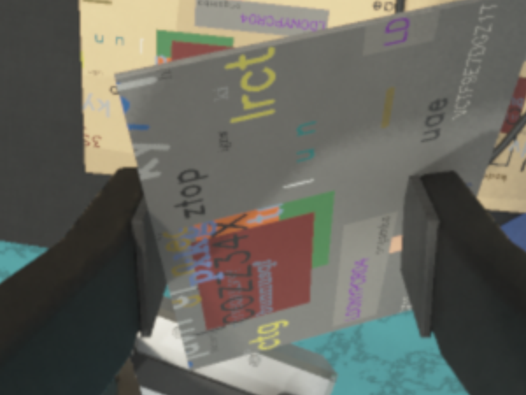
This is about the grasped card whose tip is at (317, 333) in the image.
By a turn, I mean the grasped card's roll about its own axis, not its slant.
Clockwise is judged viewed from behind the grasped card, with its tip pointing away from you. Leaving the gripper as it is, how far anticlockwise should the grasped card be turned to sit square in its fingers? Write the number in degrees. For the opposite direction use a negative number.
-16.5

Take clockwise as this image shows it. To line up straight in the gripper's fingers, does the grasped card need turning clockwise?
Yes

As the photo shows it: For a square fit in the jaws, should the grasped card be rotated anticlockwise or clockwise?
Clockwise

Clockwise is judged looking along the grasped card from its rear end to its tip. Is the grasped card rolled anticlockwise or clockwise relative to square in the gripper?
Anticlockwise
